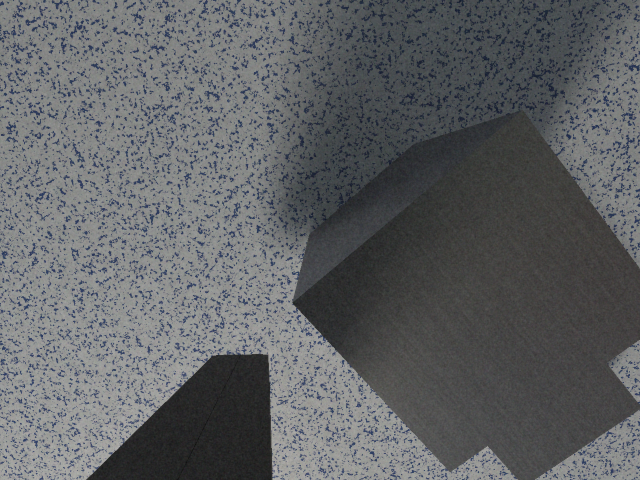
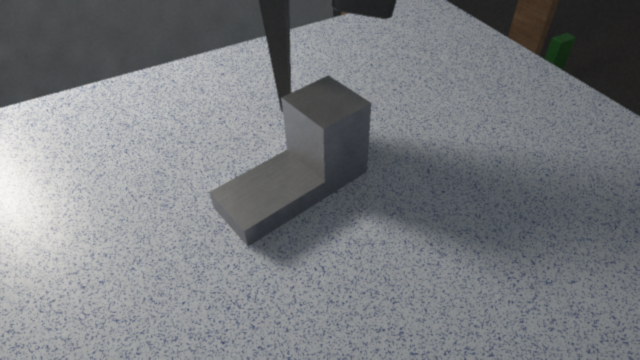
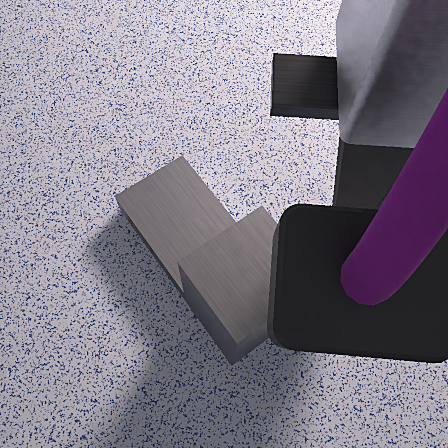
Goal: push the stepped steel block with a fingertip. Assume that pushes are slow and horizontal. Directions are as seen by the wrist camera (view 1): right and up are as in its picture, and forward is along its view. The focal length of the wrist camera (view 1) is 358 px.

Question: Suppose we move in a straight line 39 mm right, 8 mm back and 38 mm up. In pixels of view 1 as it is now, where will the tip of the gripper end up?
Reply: [376, 237]

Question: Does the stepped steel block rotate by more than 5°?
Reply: Yes.

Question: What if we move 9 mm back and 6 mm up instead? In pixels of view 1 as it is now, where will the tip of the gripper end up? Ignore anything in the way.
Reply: [235, 352]

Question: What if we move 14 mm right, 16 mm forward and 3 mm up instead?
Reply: [292, 338]
